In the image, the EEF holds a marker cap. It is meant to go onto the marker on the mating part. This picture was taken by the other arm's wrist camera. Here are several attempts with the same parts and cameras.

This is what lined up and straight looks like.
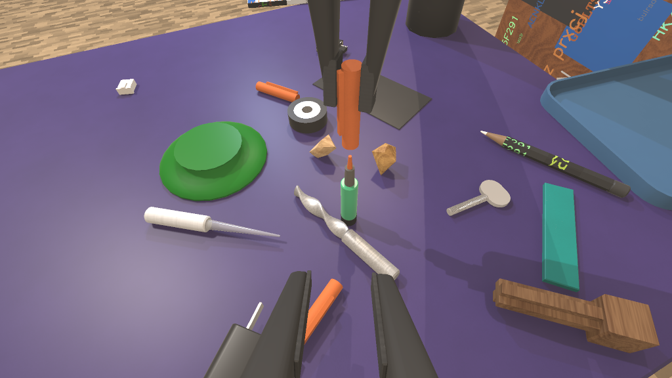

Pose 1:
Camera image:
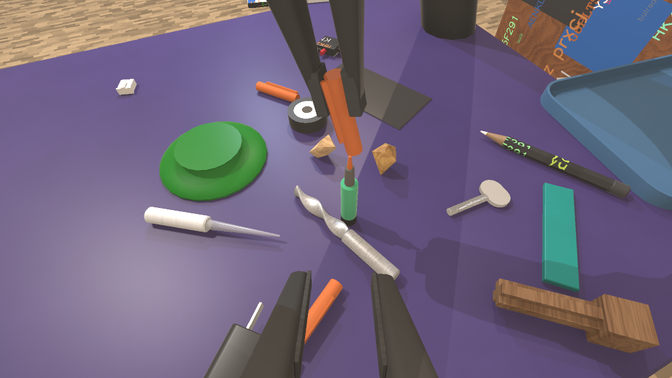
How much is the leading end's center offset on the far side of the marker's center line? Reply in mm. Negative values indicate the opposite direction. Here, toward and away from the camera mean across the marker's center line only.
-0.7
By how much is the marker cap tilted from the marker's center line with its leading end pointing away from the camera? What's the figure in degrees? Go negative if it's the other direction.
-2
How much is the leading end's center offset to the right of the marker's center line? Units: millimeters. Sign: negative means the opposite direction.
+2.4
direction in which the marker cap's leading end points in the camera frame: [0.24, 0.62, 0.75]

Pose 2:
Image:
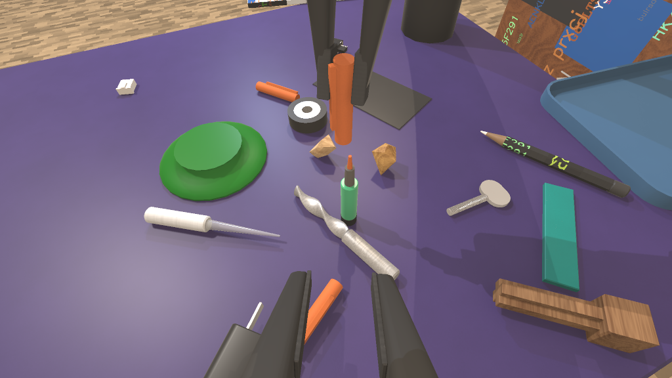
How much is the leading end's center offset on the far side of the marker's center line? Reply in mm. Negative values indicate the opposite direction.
+1.6
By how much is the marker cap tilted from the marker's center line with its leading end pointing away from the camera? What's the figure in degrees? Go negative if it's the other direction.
0
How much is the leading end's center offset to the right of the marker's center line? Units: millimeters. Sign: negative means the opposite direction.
-3.9
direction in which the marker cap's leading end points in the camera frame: [0.01, 0.60, 0.80]

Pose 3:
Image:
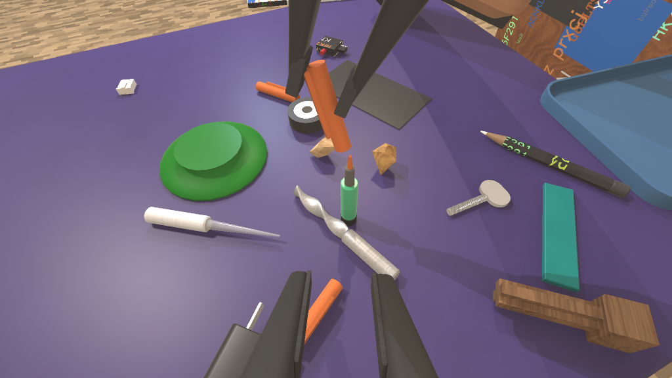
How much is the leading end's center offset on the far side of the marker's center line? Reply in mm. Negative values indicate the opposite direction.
-0.1
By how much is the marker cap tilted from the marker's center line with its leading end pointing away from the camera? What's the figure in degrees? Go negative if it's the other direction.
-13
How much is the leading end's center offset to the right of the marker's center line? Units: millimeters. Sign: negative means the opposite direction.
-3.8
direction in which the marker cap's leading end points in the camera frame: [0.29, 0.74, 0.61]

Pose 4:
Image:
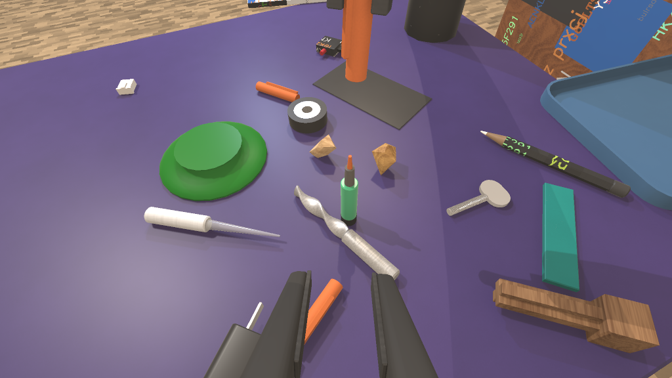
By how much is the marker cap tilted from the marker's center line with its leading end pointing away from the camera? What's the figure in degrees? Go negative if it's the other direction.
-6
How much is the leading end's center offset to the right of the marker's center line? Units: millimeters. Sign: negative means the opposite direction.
+1.8
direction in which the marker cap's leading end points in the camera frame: [-0.03, 0.68, 0.73]

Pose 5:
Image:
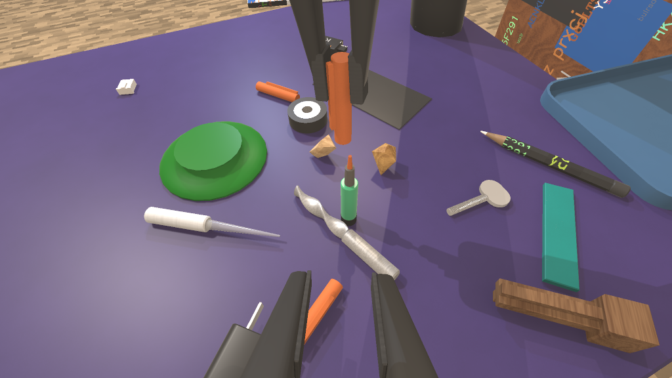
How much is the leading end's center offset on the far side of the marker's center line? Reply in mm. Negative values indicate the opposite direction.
+2.9
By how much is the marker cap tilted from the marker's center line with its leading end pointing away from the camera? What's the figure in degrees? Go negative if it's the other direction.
-2
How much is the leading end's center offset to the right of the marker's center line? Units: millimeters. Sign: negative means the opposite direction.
-4.0
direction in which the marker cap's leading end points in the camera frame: [0.03, 0.63, 0.77]

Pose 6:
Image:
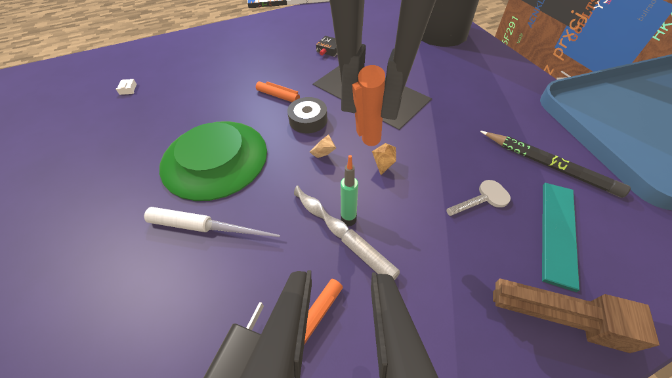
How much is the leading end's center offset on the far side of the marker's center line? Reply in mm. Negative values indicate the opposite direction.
-10.5
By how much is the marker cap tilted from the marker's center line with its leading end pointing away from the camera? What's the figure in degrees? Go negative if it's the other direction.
+20
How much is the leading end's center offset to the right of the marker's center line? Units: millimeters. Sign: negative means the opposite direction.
+10.7
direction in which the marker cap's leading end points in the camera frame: [0.10, 0.29, 0.95]

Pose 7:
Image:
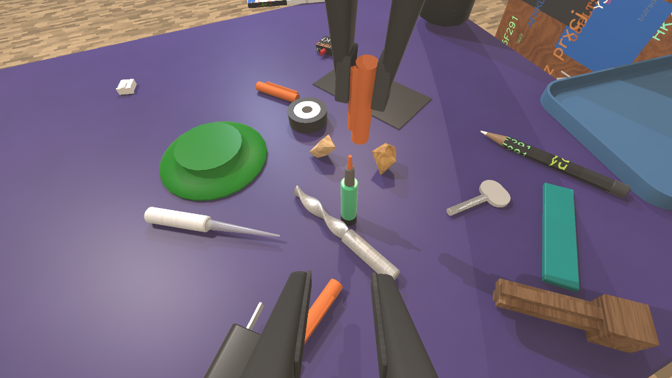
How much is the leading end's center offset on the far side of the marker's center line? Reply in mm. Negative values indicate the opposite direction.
-0.7
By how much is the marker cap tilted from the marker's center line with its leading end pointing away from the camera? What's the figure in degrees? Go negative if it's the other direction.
+6
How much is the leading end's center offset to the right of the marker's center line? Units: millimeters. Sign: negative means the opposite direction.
+4.9
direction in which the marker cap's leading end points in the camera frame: [0.00, 0.51, 0.86]
